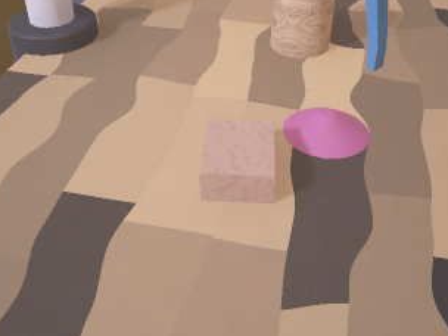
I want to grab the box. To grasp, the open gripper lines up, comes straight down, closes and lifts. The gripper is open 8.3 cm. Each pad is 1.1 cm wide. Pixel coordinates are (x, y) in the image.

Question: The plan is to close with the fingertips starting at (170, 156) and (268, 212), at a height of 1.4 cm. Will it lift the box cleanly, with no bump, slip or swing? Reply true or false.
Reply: false
